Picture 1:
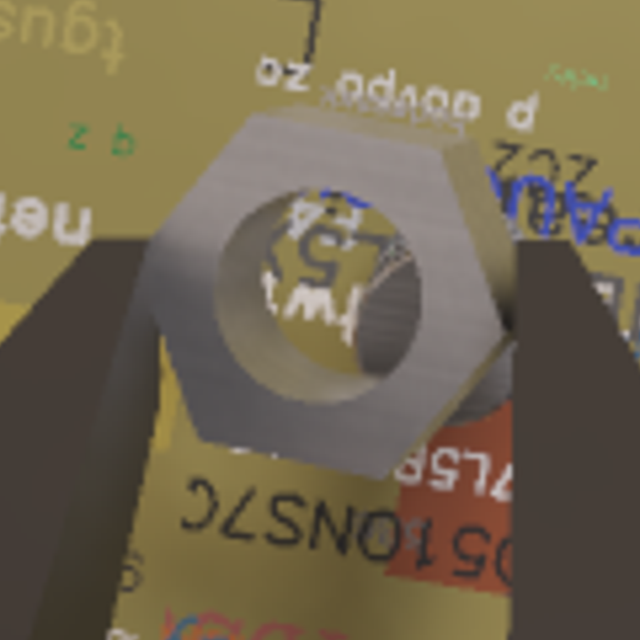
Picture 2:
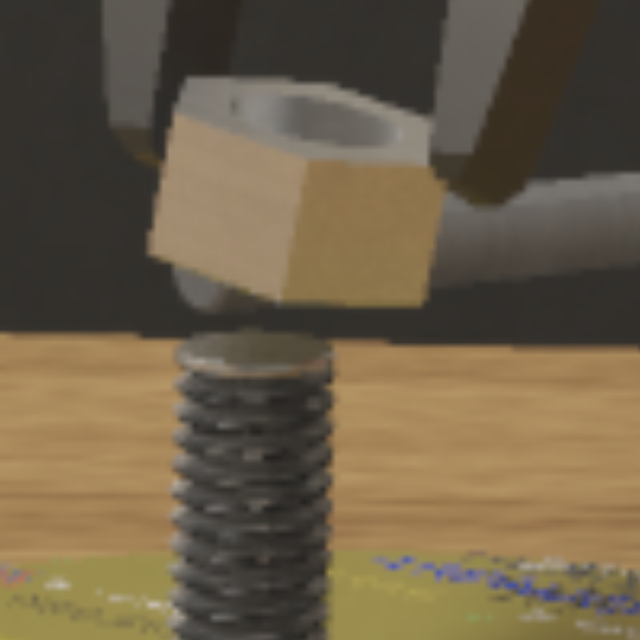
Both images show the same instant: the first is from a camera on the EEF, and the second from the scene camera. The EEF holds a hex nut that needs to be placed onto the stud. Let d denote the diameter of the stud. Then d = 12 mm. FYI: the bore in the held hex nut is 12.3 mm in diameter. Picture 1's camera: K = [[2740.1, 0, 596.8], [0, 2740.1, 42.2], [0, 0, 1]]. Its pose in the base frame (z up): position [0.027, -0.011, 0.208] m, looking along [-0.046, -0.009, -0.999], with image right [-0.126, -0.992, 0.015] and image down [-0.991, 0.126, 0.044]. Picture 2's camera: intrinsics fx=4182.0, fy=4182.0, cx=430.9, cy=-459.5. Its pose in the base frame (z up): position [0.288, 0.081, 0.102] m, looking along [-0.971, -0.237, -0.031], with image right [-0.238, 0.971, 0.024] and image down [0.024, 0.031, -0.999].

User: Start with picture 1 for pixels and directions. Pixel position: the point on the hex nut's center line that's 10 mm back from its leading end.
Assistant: (318,295)

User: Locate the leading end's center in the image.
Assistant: (361,275)

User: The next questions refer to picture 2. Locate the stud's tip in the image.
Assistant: (255,347)

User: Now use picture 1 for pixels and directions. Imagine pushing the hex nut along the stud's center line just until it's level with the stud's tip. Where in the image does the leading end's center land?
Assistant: (370,260)

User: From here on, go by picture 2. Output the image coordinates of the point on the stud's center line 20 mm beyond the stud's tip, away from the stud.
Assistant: (262,69)

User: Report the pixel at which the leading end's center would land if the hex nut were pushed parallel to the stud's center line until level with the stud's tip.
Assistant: (286,369)

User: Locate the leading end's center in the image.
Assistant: (289,260)

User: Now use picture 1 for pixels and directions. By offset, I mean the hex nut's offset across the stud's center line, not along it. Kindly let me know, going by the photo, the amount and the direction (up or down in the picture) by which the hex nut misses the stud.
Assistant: Up, 5.1 mm

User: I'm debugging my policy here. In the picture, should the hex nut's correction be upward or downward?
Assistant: Downward

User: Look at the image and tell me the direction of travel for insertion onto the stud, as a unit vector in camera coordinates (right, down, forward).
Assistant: [-0.01, -0.04, 1.00]

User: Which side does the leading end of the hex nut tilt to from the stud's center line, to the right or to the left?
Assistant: Right

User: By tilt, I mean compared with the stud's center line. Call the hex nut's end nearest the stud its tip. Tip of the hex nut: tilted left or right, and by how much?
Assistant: Right by 10°

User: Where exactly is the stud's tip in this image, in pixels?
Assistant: (442,339)
